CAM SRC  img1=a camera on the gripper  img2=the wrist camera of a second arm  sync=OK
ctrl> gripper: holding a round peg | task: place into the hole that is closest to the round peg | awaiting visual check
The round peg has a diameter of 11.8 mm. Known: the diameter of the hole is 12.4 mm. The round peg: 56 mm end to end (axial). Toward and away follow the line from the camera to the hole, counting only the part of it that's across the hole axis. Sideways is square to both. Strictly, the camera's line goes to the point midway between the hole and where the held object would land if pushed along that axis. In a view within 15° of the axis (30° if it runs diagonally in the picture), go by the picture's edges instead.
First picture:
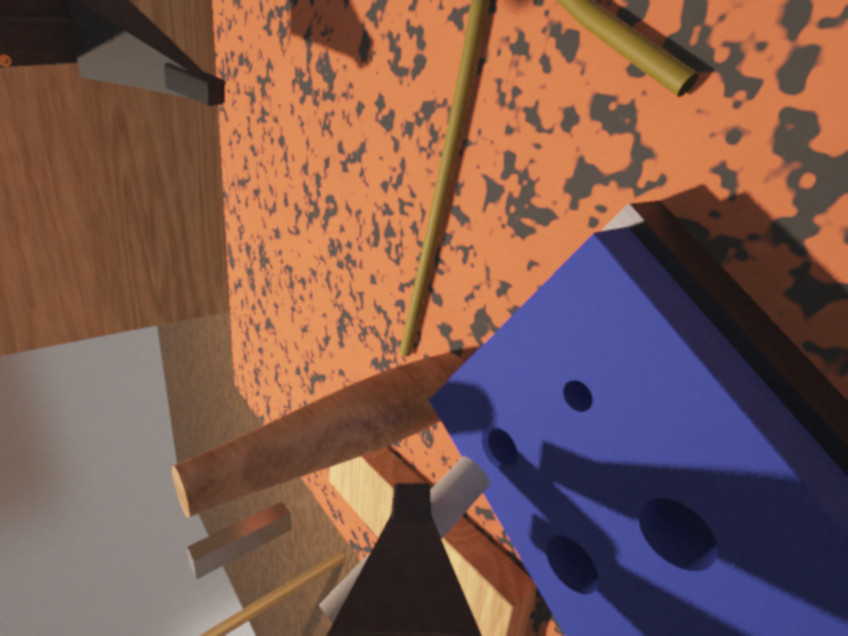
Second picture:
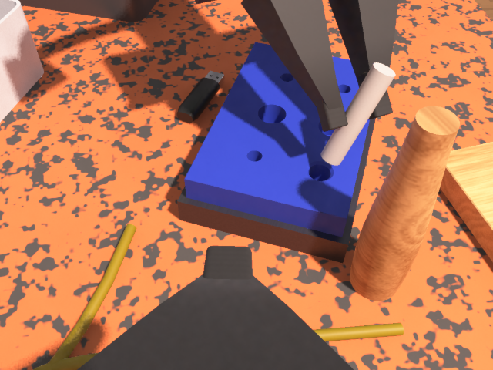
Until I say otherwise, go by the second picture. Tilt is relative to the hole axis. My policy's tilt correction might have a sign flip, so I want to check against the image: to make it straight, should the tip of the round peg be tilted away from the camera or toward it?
The tip should be tilted away from the camera.
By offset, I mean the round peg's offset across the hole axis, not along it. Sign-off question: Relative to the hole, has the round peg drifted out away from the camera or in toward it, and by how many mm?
Out away from the camera, 2 mm
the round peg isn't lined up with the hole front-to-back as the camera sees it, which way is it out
back, away from the camera
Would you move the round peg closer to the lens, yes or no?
Yes
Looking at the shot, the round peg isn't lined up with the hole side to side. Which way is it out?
Right
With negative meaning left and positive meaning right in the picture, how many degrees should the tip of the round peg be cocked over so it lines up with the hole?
17°
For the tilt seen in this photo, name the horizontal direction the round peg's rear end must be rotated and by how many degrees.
Left, 17°
